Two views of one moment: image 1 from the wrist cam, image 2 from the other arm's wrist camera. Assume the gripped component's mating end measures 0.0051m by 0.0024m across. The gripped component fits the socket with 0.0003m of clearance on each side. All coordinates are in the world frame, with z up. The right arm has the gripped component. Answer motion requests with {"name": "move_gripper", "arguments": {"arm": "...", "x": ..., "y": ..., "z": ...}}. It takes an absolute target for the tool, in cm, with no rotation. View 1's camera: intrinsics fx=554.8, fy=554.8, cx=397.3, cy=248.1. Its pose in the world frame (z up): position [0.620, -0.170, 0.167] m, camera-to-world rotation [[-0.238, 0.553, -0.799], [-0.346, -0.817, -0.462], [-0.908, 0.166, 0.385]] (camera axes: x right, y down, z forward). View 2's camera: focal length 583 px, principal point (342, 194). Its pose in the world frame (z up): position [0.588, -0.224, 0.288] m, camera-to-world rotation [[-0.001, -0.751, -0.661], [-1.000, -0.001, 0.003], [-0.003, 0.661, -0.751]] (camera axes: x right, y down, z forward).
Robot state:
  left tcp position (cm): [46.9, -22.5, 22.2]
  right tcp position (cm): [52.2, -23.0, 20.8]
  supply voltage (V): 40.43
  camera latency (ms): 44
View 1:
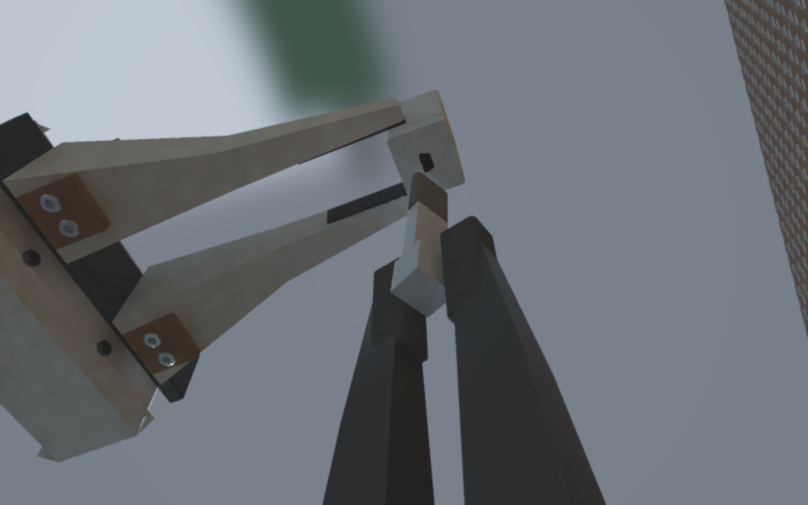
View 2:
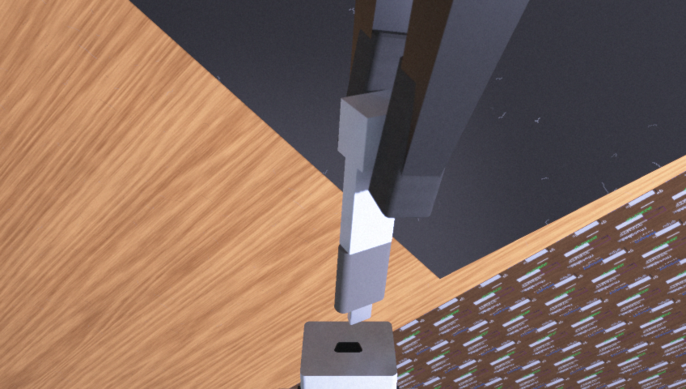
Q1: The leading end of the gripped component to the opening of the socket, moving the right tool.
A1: {"name": "move_gripper", "arguments": {"arm": "right", "x": 51.4, "y": -22.8, "z": 21.0}}
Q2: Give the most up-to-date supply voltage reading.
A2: 40.43 V
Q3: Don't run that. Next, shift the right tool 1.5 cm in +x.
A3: {"name": "move_gripper", "arguments": {"arm": "right", "x": 53.7, "y": -23.0, "z": 20.8}}
